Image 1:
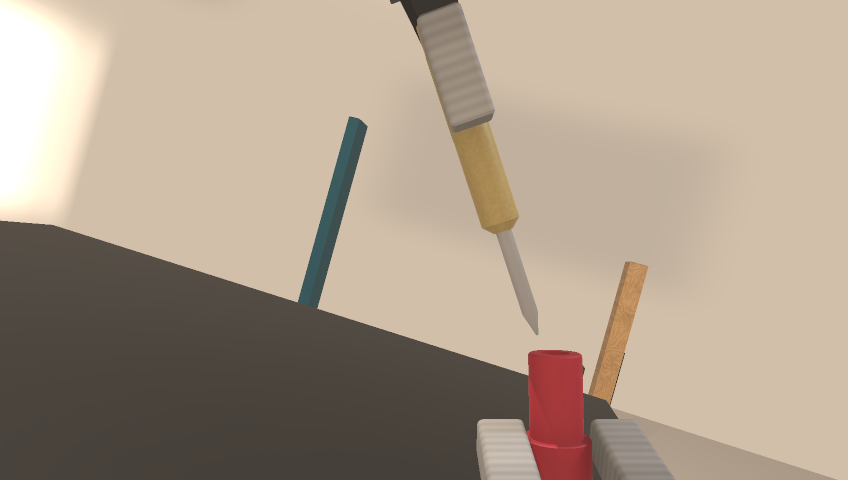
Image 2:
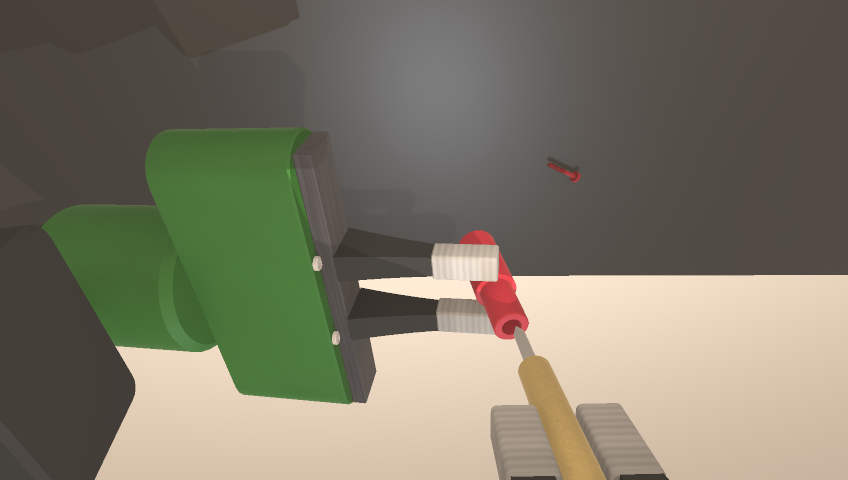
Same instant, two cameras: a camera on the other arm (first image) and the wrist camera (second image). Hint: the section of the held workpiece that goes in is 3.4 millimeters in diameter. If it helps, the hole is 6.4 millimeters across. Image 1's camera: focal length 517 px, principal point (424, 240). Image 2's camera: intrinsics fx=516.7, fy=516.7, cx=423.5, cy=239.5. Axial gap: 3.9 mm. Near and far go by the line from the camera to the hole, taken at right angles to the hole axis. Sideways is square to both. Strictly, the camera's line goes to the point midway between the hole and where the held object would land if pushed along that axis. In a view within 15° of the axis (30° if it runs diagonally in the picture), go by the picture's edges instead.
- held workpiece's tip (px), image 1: (537, 334)
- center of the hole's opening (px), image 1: (554, 352)
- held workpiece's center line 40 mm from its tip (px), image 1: (480, 159)
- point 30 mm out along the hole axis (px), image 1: (551, 215)
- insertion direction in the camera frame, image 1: [0.00, 1.00, -0.08]
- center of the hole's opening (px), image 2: (511, 327)
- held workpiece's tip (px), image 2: (516, 326)
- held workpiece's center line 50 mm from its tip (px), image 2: (559, 429)
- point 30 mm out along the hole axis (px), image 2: (545, 404)
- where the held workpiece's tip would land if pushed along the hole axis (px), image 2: (512, 318)
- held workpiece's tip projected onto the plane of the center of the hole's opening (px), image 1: (537, 352)
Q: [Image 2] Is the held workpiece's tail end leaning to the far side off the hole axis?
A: no
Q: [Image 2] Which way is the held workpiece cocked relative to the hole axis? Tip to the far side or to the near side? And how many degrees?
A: far side, 20°
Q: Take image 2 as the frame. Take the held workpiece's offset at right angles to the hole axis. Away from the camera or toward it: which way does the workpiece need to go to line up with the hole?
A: away
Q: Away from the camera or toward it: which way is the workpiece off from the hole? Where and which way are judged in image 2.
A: toward
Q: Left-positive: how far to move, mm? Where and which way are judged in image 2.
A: 1.3 mm
